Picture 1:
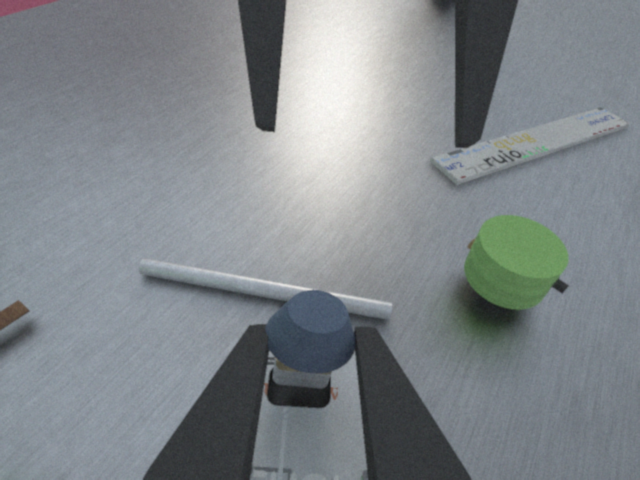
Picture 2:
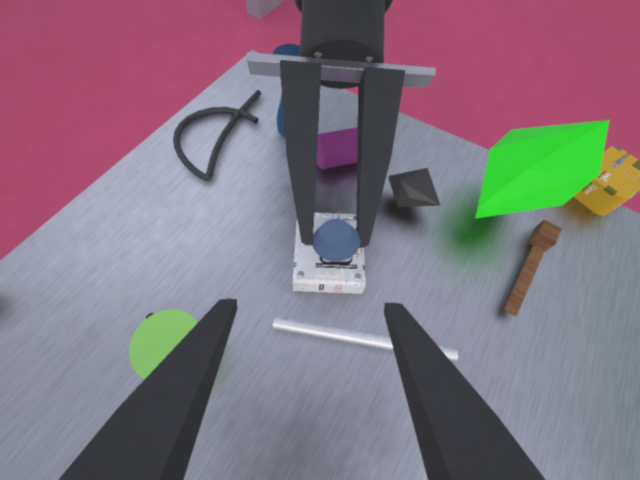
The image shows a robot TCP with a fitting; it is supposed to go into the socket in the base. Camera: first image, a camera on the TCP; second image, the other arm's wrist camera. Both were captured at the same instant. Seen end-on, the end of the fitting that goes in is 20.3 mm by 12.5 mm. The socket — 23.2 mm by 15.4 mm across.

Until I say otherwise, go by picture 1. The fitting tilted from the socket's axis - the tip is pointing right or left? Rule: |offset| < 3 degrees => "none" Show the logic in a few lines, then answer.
Tip at (300, 371)
30 mm back along its center line: (314, 323)
If it were straight, that would be at (304, 328)
The difference has a component of 9.8 px right
At about 3.04 px/mm, that's 9.8 / 3.04 = 3.2 mm
Its top leans asin(3.2 / 30) = 6° that way, so its tip points left
Answer: left
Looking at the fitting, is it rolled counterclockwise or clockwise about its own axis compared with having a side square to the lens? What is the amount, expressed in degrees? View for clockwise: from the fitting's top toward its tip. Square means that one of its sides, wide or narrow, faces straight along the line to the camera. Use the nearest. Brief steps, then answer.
Across its tip, its midline runs from (274, 369) to (325, 374)
Square to the camera, that would run from (275, 364) to (325, 379)
So it's rolled about 13° counterclockwise
Answer: counterclockwise, 13 degrees
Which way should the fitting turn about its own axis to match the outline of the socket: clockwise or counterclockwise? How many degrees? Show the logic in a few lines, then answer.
Across its tip, its midline runs from (274, 369) to (325, 374)
Matched to the socket, that would run from (274, 368) to (325, 375)
So it's rolled about 1° counterclockwise
Answer: clockwise, 1 degree
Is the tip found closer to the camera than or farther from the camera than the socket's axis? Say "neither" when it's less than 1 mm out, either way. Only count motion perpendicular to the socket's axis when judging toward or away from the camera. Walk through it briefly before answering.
Picture 1: tip at (300, 371), socket at (299, 386)
Picture 2: tip at (336, 253), socket at (335, 253)
Let g be the gap along the axis, d the offset away from picture 1's camera, and s the offset to the right in picture 1
s ≈ -0.1 mm
In picture 1 it looks 5.0 mm out along the axis: 0.43 g + 0.9 d = 5.0
In picture 2 it looks 0.2 mm out along the axis: 0.45 g - 0.88 d - 0.14 s = 0.2
Solving: g = 5.8 mm, d = 2.8 mm
Answer: farther
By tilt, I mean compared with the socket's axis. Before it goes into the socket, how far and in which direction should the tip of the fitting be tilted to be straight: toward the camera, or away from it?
4° away from the camera
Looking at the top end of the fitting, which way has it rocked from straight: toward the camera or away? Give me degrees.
Away from the camera, 4°
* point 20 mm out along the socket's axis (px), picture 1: (301, 359)
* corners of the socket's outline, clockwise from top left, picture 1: (271, 365), (330, 369), (329, 407), (266, 403)
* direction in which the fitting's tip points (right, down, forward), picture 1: [-0.18, 0.73, 0.66]
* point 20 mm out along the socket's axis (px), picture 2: (338, 240)
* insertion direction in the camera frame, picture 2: [-0.03, 0.49, 0.87]
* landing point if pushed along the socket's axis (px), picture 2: (336, 257)
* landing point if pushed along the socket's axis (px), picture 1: (299, 379)
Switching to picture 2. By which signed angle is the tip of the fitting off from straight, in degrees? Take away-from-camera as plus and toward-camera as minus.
+5°
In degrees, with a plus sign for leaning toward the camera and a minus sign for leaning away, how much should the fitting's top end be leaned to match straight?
-5°
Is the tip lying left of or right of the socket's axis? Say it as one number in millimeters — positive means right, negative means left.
0.5
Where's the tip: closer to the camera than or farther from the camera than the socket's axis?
closer
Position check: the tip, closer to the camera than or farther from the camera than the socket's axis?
closer
